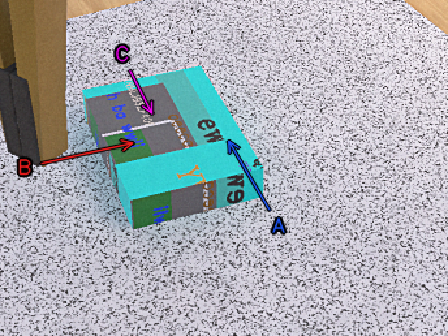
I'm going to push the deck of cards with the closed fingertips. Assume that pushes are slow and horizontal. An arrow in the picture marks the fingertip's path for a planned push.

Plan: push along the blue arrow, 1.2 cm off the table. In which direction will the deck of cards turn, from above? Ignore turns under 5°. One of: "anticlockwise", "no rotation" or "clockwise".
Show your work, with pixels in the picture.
The push goes from [269, 209] to [228, 141].
In the picture, it goes mostly up.
The center of mass is at [169, 141]. Projected to the push's height, it's at [168, 135].
The push's line passes right of the center of mass.
Pushing up, right of the center of mass, turns it counterclockwise.
Answer: anticlockwise
